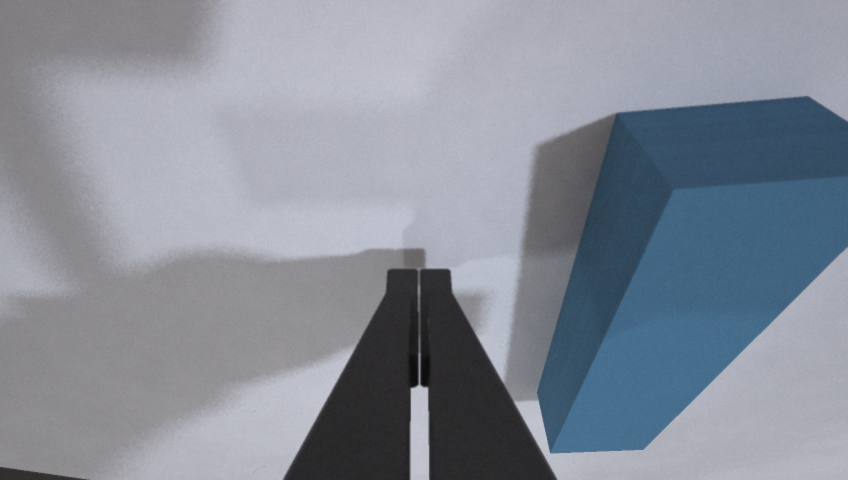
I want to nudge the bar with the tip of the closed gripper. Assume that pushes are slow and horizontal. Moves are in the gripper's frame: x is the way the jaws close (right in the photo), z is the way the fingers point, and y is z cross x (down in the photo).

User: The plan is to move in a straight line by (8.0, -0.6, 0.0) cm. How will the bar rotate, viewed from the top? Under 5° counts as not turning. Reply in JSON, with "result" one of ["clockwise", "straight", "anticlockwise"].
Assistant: {"result": "clockwise"}

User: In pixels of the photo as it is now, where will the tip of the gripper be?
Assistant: (760, 267)

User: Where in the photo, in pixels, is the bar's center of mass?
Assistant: (634, 336)

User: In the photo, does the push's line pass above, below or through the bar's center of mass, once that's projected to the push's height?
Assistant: Above it
